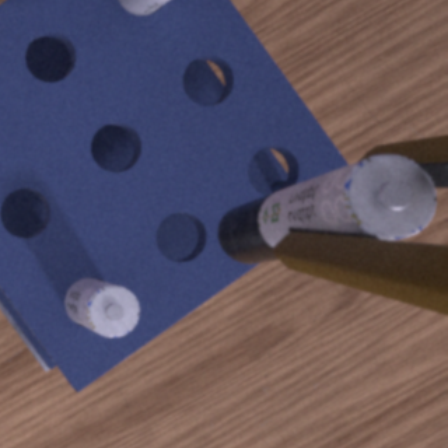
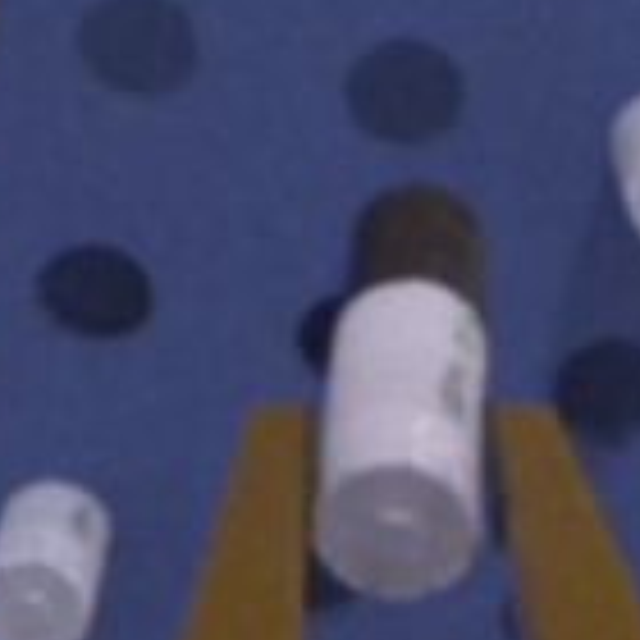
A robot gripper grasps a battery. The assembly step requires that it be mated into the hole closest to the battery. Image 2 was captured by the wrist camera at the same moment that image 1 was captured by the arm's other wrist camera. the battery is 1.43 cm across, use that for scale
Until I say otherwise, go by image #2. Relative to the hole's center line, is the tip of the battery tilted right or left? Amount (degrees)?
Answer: right, 4°
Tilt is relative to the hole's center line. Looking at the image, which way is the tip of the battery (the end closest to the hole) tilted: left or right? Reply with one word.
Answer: right
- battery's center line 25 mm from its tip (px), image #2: (407, 370)
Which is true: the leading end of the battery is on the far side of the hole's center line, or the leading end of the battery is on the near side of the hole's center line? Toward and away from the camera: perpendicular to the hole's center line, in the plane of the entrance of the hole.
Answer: far side
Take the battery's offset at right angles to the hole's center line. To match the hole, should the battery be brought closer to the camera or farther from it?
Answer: Closer
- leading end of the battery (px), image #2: (417, 242)
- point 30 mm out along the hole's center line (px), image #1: (235, 241)
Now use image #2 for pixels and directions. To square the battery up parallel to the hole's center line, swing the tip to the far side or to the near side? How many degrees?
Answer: far side, 9°
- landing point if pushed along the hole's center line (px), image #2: (411, 128)
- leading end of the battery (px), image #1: (248, 234)
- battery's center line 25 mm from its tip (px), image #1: (306, 218)
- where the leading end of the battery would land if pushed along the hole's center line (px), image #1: (170, 230)
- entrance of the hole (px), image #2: (404, 97)
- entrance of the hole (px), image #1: (181, 237)
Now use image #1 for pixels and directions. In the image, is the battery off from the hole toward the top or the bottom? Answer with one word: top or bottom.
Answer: top
